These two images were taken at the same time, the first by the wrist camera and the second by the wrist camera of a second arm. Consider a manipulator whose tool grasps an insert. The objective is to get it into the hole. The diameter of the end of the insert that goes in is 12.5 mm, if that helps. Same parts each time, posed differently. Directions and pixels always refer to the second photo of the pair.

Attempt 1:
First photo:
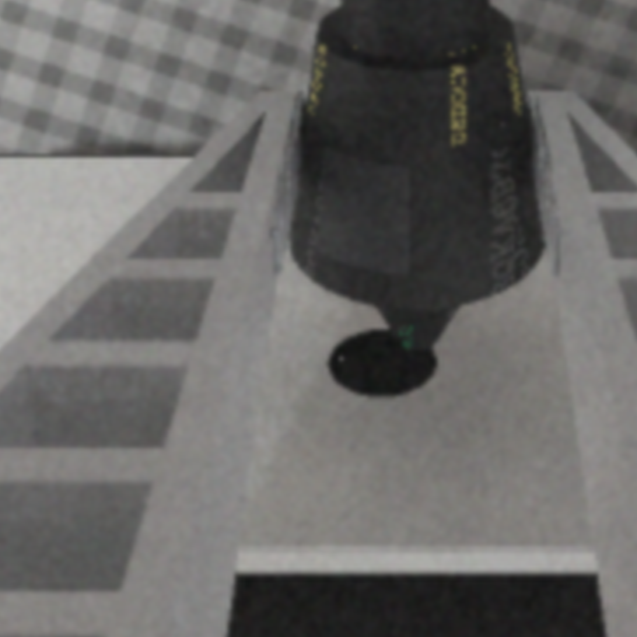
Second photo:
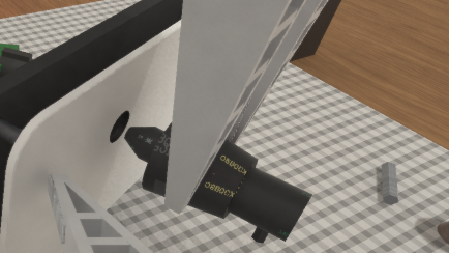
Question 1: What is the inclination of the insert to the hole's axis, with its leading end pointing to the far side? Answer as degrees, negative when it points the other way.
0
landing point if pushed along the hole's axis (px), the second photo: (114, 126)
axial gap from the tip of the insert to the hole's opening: 5.5 mm

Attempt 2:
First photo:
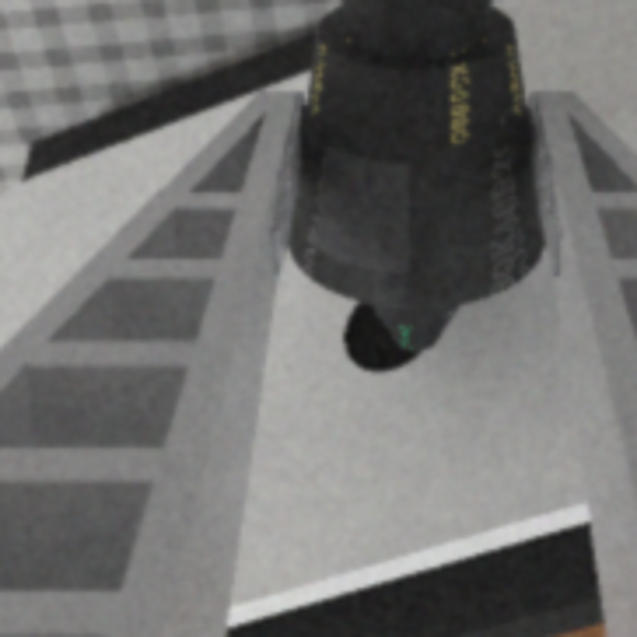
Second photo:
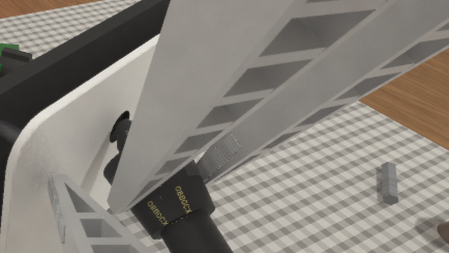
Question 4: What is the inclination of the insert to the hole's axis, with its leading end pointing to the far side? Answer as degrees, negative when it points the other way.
9
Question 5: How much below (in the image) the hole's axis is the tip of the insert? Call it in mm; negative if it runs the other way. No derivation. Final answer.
-1.7
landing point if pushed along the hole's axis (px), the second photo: (116, 120)
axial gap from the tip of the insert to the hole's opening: 2.6 mm
